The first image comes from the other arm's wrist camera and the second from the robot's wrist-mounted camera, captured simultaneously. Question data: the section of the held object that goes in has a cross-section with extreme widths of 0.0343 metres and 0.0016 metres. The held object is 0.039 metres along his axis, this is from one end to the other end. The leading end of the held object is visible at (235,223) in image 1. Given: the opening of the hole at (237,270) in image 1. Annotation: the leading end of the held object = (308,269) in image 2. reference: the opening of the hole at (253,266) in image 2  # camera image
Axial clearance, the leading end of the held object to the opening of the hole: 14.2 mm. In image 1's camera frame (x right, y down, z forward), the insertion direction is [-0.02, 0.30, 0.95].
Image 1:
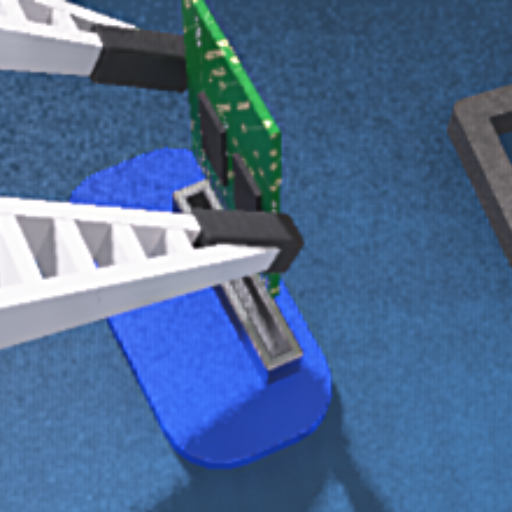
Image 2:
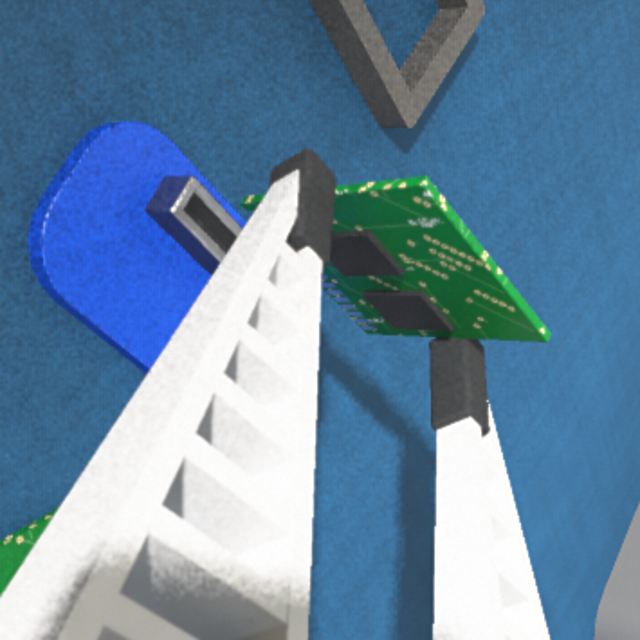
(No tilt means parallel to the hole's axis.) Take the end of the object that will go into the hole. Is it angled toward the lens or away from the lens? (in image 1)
Toward the lens

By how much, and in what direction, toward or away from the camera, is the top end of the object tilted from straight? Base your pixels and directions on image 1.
7° away from the camera

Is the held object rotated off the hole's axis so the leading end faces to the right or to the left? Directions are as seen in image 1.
right

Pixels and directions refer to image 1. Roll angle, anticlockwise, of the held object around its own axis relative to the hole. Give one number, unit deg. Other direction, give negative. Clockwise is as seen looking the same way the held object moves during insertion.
-3

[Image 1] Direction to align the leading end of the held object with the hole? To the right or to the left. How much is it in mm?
1.0 mm right

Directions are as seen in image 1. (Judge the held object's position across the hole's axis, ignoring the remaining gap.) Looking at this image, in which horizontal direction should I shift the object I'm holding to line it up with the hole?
To the right.

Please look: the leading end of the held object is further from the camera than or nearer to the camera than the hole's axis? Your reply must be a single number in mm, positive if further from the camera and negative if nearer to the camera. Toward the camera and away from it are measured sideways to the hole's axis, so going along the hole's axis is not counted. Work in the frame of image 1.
1.0

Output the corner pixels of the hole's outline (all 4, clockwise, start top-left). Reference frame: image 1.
(185,196), (203,188), (290,348), (272,356)

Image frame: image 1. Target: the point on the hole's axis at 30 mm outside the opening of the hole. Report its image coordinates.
(245,177)

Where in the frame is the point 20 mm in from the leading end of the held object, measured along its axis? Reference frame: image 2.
(395,267)

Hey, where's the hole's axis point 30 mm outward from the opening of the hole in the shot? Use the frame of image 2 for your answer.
(389,279)

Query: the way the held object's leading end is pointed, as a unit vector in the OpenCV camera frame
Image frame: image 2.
[-0.70, -0.04, 0.71]

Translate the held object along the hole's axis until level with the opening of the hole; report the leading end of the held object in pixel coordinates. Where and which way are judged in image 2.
(248,263)

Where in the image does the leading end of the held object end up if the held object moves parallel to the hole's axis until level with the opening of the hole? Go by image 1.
(231,265)

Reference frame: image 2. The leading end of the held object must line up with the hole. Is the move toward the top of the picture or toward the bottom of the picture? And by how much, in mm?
0.4 mm down

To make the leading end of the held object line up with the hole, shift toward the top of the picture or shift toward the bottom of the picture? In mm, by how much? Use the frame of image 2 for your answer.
0.4 mm down
